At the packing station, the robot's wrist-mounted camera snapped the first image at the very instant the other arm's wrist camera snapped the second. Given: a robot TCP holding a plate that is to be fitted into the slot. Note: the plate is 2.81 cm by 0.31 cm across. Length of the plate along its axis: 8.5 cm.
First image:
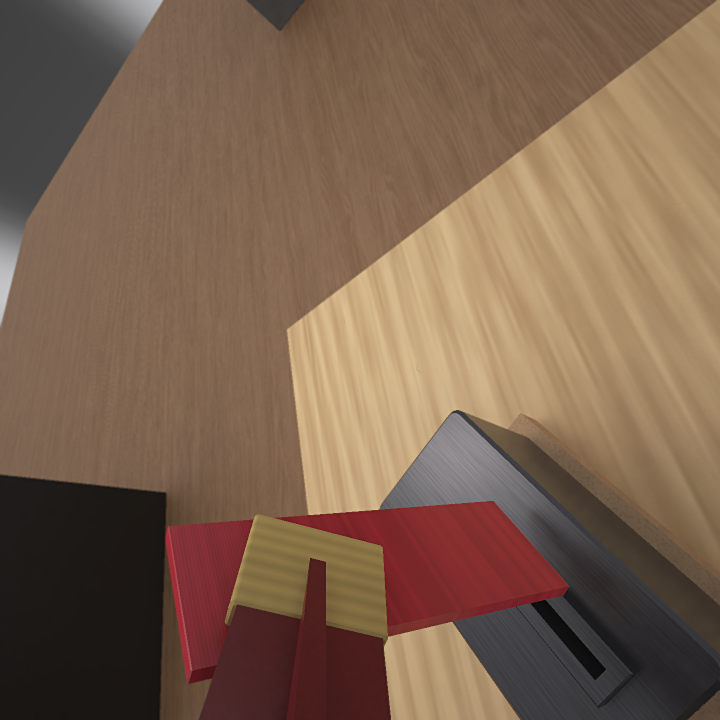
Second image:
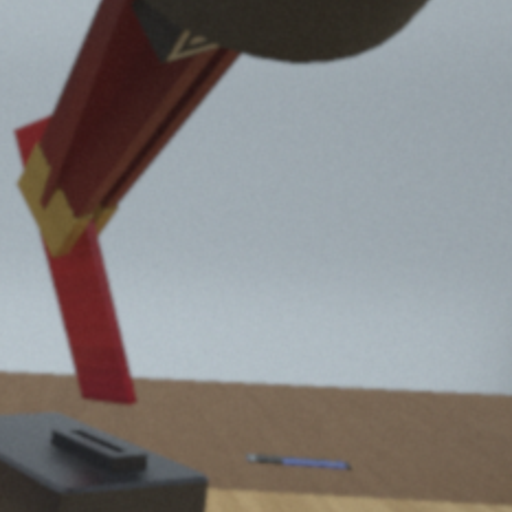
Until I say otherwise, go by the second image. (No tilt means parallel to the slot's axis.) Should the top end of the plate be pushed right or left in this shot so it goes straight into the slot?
Right.

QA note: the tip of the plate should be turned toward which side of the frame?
Left

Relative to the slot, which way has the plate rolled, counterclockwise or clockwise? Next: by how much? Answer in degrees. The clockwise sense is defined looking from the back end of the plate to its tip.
counterclockwise, 1.6 deg

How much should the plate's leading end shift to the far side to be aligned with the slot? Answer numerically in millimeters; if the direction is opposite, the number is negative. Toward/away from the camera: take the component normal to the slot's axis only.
-17

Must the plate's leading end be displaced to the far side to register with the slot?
no

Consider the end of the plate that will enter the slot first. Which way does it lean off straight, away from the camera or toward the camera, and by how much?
Away from the camera, 3.6°

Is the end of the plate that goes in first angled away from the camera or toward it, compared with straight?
away

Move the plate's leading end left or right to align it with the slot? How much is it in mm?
left, 3 mm

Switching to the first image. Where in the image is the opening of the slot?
[553, 619]

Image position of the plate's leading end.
[526, 544]

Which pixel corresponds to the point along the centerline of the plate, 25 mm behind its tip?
[450, 555]

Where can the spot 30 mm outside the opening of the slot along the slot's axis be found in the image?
[494, 629]

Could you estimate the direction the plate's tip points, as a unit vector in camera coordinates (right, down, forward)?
[0.85, 0.09, 0.51]

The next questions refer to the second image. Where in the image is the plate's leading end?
[108, 401]

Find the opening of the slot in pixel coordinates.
[97, 440]

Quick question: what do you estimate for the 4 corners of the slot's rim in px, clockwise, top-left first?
[68, 430], [79, 430], [128, 451], [117, 452]

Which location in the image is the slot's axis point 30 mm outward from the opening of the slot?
[105, 339]

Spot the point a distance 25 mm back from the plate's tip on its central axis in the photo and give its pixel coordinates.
[89, 323]

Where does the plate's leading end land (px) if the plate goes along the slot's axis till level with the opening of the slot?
[106, 429]

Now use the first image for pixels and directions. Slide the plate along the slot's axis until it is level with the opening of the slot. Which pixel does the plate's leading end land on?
[541, 545]

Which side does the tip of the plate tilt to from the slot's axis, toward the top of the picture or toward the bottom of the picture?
up

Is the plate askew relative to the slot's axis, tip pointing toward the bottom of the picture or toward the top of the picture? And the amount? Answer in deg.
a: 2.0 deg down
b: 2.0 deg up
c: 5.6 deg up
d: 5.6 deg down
c
